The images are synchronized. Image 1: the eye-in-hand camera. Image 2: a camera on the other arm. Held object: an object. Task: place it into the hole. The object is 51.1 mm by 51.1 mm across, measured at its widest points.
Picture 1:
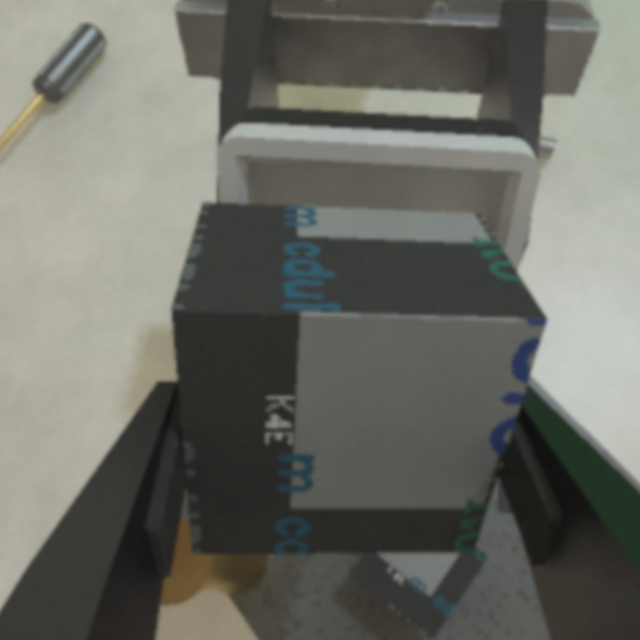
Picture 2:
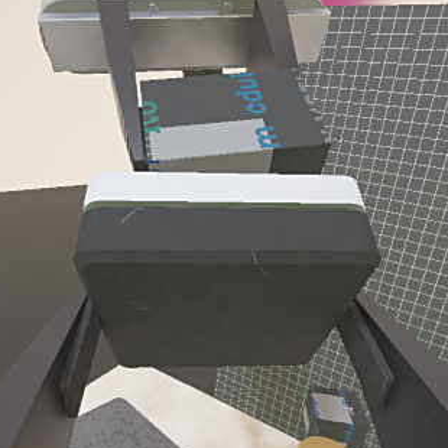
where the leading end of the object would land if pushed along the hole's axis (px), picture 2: [240, 253]
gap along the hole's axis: 16.4 mm
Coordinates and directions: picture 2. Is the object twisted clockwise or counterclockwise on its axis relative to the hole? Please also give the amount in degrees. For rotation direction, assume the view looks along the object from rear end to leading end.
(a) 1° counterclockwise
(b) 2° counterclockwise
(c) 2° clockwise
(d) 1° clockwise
c
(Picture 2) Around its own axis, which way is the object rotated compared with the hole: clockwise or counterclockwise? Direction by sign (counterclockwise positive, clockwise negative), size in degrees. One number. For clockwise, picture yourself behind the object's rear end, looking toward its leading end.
-2
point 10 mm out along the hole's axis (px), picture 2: [217, 228]
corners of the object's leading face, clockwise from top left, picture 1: [202, 201], [479, 213], [434, 418], [212, 415]
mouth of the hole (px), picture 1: [367, 286]
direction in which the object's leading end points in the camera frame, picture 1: [-0.06, -0.56, 0.83]
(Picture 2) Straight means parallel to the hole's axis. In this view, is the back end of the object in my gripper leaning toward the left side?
Yes
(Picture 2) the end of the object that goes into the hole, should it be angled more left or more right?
left
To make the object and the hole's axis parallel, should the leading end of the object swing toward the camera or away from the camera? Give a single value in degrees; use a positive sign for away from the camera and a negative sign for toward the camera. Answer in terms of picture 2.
-2
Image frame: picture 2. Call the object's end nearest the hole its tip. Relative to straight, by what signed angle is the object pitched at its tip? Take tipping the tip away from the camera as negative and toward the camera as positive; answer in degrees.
-2°
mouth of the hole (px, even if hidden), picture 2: [218, 254]
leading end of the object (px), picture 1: [333, 324]
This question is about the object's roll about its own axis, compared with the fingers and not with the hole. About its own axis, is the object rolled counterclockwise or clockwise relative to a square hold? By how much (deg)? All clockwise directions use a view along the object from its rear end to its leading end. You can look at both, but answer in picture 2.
clockwise, 2°
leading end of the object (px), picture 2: [236, 212]
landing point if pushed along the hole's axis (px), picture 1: [338, 283]
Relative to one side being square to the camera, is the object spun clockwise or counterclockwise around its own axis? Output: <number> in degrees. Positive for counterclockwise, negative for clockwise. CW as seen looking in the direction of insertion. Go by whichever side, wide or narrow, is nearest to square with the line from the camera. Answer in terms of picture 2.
+13
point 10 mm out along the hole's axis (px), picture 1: [366, 310]
